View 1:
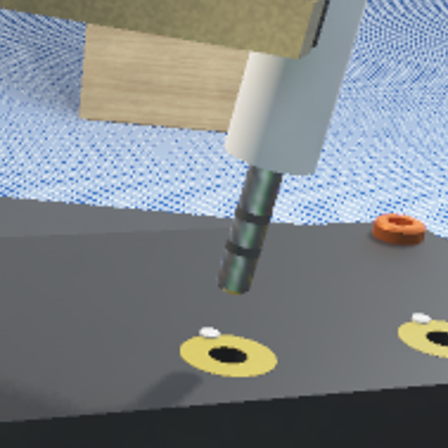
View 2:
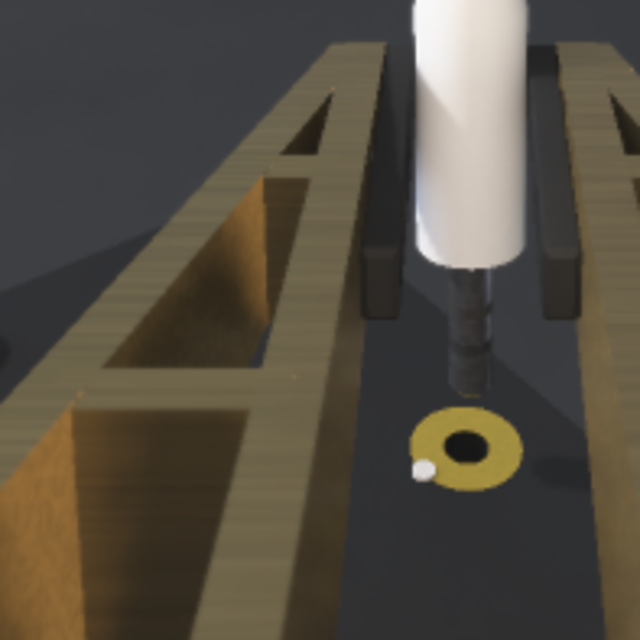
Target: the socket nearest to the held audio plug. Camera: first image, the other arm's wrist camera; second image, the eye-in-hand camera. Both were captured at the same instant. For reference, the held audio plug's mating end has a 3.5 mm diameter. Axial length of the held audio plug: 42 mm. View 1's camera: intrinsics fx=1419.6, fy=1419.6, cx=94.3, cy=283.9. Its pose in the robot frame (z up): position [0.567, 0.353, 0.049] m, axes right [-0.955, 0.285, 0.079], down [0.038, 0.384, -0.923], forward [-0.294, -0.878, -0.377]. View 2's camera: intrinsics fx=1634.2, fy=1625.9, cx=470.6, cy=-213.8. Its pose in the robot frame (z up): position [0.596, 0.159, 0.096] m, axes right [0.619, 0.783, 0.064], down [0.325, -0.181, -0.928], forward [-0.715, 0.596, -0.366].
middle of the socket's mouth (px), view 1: (228, 355)
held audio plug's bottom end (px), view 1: (231, 289)
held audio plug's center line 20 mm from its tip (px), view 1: (287, 98)
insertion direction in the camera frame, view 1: [-0.08, 0.92, 0.38]
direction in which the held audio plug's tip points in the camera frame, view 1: [-0.23, 0.90, 0.36]
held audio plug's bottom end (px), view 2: (471, 388)
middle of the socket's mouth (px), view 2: (466, 447)
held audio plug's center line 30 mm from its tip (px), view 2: (471, 63)
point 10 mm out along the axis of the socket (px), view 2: (473, 356)
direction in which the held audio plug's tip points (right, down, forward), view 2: [0.00, 0.97, 0.23]
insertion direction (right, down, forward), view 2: [-0.06, 0.93, 0.37]
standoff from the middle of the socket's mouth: 7.1 mm
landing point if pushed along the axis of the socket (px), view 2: (465, 452)
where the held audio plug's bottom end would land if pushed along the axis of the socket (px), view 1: (223, 354)
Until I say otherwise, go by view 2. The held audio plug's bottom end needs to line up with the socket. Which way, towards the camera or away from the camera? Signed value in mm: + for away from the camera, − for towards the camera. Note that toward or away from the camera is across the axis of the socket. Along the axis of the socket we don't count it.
0.6
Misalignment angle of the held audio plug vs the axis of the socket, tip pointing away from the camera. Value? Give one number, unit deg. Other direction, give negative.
-7.8
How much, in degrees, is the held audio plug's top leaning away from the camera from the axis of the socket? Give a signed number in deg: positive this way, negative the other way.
7.8
